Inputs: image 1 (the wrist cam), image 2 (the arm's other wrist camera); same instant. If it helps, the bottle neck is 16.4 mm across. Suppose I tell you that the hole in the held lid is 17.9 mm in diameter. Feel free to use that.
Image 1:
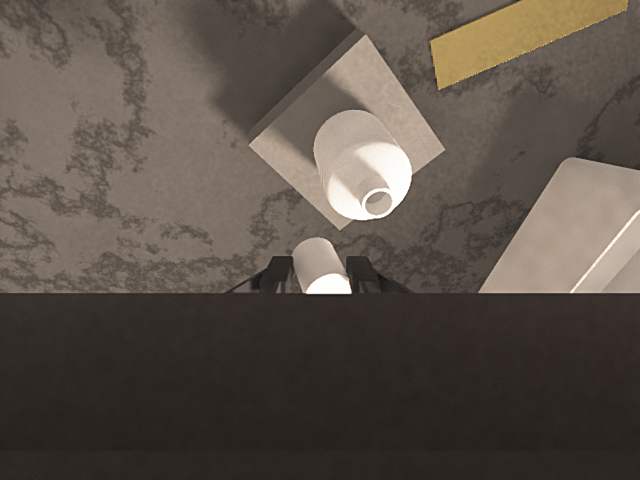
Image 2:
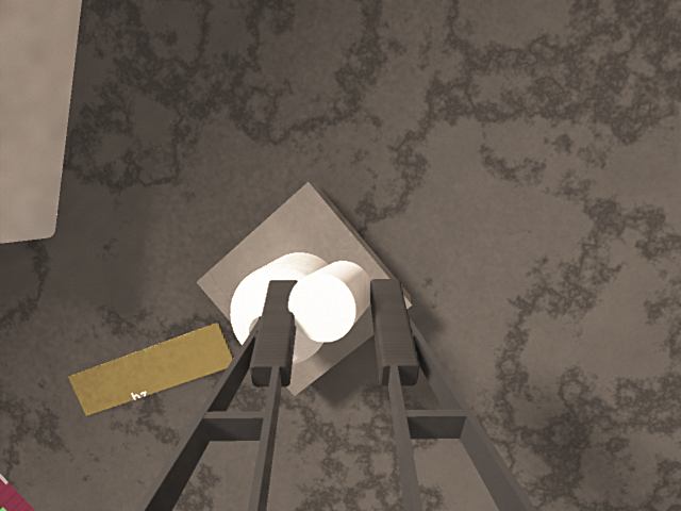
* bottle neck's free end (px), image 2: (265, 332)
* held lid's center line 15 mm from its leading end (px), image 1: (321, 275)
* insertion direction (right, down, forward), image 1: [-0.13, -0.59, 0.79]
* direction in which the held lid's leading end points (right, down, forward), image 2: [0.27, -0.13, 0.95]
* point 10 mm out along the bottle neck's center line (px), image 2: (256, 341)
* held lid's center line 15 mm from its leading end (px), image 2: (332, 299)
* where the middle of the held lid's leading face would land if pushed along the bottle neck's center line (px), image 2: (347, 284)
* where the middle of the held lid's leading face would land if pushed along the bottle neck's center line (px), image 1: (310, 243)
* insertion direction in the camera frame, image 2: [0.12, -0.14, 0.98]
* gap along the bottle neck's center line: 9.2 mm
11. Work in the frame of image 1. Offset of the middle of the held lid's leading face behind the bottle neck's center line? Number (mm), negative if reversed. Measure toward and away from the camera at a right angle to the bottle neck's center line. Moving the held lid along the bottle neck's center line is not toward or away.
9.6
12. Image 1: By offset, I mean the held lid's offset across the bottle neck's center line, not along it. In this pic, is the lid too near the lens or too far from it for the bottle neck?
Too far
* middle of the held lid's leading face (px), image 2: (344, 289)
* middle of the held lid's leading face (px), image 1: (312, 255)
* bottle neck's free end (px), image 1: (378, 203)
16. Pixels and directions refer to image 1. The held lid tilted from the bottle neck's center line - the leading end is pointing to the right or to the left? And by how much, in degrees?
left, 8°
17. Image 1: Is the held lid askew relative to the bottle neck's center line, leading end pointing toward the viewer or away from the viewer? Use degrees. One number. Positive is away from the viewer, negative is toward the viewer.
-3
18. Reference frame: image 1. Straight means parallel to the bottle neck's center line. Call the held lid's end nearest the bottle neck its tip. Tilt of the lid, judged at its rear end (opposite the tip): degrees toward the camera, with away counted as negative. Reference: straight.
-3°
